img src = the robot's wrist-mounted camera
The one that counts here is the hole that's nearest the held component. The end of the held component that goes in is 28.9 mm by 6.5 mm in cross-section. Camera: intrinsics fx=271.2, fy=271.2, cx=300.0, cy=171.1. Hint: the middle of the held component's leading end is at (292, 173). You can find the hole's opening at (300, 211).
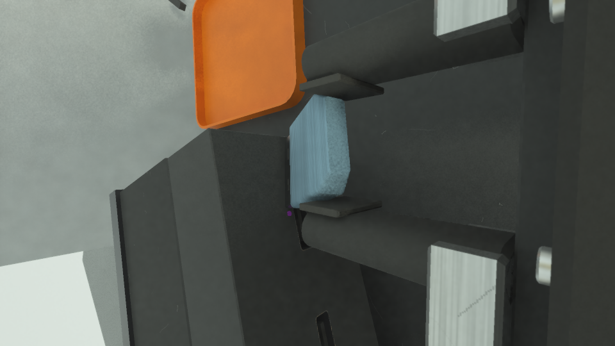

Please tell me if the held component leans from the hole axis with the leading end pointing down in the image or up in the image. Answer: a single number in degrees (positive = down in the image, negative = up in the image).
+7
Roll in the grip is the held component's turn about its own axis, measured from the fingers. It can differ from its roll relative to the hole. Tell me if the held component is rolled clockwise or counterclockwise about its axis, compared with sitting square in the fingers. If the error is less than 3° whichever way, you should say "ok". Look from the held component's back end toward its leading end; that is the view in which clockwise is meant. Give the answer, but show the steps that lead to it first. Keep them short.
Across its leading end, its midline runs from (291, 141) to (292, 208)
Square in the fingers, that would run from (287, 140) to (297, 208)
So it's rolled about 7° clockwise
Answer: clockwise
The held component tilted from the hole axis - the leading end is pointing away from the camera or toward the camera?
away
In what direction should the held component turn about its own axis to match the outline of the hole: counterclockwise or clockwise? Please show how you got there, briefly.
Across its leading end, its midline runs from (291, 141) to (292, 208)
Matched to the hole, that would run from (283, 140) to (301, 207)
So it's rolled about 14° clockwise
Answer: counterclockwise
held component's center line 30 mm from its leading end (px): (325, 143)
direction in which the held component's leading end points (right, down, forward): [-0.37, 0.31, 0.88]
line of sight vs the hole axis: 47°
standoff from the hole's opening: 1.6 mm
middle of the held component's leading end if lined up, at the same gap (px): (303, 210)
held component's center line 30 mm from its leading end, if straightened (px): (354, 150)
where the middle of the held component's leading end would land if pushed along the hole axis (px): (289, 174)
